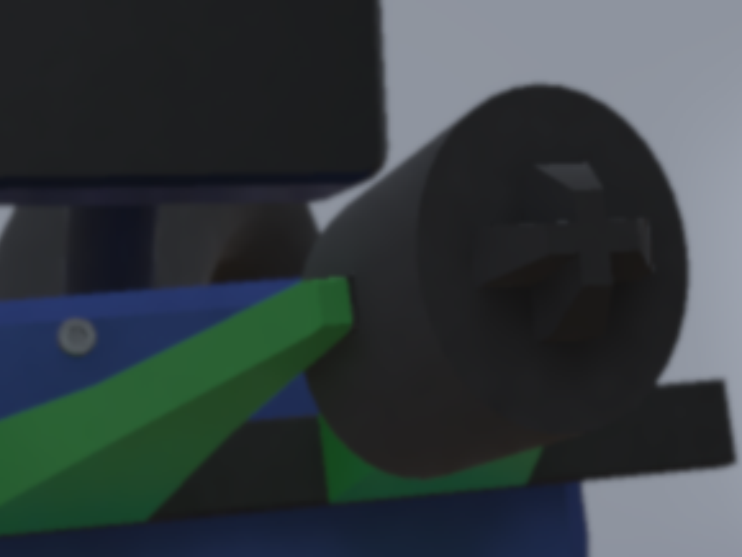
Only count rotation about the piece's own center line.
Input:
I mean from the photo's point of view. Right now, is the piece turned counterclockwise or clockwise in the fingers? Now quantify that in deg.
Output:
Clockwise, 2°
